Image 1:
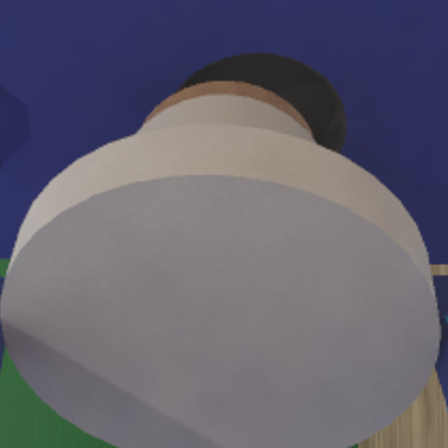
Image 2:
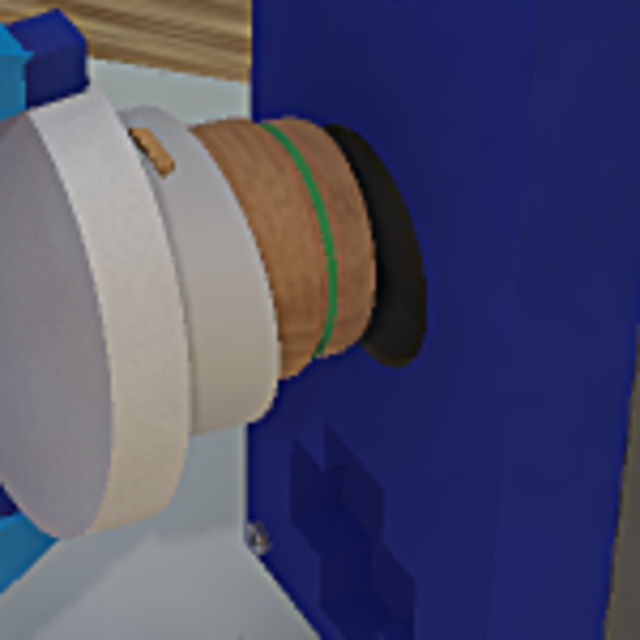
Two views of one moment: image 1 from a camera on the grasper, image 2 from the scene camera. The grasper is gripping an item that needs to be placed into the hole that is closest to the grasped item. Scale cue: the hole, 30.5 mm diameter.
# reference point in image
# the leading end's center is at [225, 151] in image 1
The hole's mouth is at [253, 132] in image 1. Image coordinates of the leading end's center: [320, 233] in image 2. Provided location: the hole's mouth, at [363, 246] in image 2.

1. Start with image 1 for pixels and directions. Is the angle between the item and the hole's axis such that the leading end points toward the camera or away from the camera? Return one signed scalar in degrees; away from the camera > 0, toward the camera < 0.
-1
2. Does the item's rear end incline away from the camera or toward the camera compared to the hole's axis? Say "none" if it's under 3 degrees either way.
none
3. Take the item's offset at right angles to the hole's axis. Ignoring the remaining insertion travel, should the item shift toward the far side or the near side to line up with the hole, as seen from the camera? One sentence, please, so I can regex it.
It should shift toward the far side.
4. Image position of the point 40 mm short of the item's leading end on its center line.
[214, 333]
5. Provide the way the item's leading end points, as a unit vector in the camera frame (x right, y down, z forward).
[0.11, -0.63, 0.77]
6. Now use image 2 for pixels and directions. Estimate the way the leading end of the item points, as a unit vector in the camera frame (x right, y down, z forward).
[0.91, -0.24, 0.35]
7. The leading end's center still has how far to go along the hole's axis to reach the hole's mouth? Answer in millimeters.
7 mm
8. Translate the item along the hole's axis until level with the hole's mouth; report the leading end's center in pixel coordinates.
[368, 218]
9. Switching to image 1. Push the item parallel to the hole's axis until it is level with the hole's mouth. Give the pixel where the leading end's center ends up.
[224, 128]
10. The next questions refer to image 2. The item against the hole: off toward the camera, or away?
toward the camera
